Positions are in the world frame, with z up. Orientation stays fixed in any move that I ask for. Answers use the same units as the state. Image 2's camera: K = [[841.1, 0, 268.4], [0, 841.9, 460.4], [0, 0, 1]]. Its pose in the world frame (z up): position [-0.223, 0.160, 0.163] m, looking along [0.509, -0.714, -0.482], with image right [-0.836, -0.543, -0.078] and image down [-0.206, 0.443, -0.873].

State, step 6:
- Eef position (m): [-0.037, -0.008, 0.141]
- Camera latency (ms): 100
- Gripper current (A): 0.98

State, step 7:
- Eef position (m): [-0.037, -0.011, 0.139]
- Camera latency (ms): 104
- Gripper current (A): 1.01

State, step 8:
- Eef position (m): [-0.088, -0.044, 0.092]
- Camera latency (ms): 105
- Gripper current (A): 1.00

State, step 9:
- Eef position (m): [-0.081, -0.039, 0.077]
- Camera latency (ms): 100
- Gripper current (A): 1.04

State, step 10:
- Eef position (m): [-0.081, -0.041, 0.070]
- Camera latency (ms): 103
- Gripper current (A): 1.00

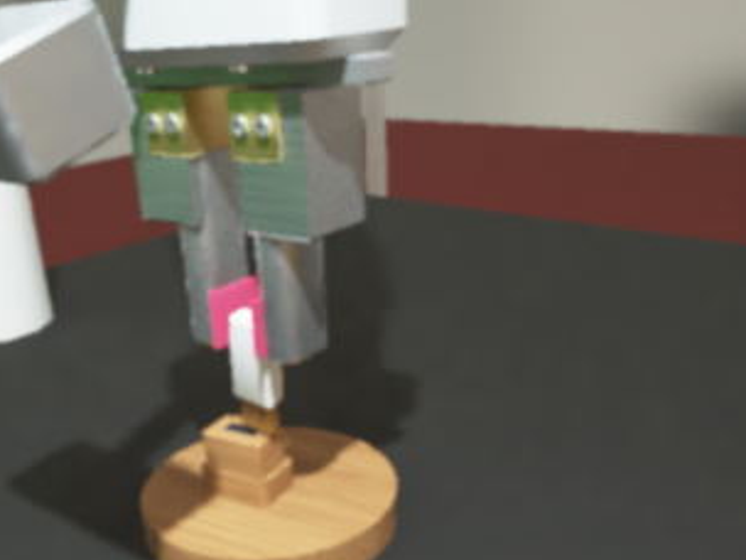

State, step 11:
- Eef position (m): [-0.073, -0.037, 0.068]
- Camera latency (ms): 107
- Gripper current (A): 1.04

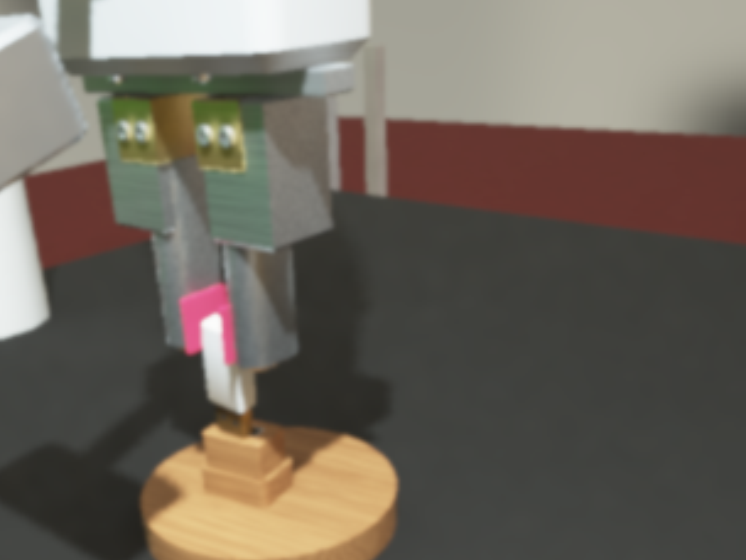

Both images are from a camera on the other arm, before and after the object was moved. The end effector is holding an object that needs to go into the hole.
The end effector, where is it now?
[-0.073, -0.037, 0.068]
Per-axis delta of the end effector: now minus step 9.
[0.008, 0.002, -0.009]
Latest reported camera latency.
107 ms
